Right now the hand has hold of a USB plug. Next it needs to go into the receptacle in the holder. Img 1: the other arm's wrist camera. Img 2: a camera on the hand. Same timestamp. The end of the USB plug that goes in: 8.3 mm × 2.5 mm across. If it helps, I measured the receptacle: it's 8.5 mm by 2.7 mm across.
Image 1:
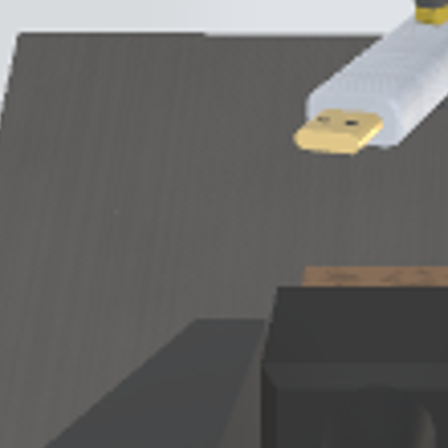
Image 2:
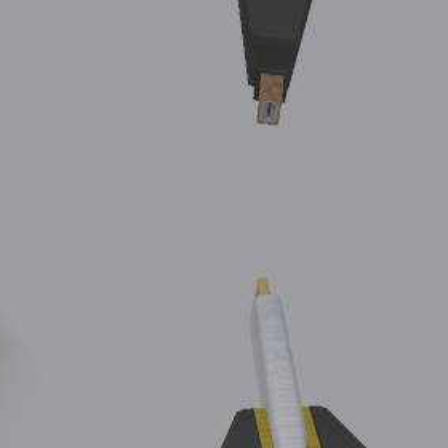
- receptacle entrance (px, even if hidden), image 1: [378, 302]
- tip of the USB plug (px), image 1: [325, 142]
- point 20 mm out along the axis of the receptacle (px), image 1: [378, 227]
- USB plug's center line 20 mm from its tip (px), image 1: [395, 81]
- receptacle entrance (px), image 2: [268, 111]
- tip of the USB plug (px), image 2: [260, 288]
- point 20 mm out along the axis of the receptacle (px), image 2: [263, 177]
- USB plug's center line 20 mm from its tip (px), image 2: [272, 357]
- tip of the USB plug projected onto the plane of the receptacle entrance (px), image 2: [274, 125]
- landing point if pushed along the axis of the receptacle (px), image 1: [302, 279]

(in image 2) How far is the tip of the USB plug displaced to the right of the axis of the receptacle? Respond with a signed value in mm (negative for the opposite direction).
2

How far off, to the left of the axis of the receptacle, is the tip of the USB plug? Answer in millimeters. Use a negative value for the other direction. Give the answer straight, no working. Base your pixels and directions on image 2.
-2

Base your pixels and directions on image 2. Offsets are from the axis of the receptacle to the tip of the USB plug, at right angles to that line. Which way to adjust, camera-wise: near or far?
Near.

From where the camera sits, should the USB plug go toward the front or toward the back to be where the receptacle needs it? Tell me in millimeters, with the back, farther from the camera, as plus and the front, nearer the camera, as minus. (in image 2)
-6 mm

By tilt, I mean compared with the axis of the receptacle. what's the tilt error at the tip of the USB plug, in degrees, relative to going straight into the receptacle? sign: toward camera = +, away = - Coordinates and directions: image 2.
-24°

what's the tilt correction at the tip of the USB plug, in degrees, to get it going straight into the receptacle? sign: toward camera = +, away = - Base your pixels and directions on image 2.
+24°

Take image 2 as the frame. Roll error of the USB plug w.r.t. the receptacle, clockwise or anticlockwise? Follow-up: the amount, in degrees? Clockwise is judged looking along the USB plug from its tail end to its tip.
3 degrees clockwise

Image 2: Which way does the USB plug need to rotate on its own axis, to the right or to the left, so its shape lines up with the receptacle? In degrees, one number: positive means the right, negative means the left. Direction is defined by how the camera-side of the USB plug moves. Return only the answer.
-3

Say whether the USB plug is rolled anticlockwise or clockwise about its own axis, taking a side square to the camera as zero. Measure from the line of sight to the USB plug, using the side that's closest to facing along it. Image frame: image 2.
clockwise

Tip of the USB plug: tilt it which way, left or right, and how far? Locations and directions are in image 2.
11° to the right

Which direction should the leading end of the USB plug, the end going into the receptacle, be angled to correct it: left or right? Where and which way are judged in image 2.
right
